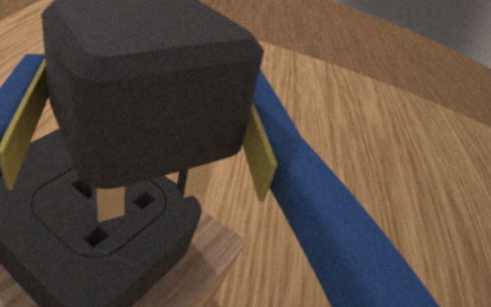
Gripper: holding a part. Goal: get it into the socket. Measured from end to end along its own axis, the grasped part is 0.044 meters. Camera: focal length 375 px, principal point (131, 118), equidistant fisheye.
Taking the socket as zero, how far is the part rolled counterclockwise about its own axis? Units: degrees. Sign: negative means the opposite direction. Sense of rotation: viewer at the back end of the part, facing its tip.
-27
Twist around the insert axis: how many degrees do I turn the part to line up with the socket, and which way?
27°, counterclockwise
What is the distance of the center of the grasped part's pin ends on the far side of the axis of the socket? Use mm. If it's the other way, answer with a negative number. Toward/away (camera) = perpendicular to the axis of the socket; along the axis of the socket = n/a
-10.5
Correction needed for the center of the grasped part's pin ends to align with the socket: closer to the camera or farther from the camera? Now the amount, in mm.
Farther, 10.5 mm
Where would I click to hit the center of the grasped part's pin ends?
(136, 176)
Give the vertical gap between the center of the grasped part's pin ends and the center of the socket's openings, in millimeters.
22.9 mm
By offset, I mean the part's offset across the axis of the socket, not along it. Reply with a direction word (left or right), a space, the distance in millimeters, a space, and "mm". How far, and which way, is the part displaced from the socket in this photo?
right 9.6 mm
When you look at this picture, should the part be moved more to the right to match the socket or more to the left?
left
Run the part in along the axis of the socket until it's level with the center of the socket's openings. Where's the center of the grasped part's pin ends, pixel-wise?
(127, 230)
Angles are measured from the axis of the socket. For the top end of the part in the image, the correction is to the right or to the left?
right
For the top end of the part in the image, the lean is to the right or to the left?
left
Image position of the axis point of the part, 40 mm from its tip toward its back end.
(143, 31)
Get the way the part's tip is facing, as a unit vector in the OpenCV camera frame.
[-0.03, 0.82, 0.58]
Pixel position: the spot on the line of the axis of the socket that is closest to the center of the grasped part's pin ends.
(104, 146)
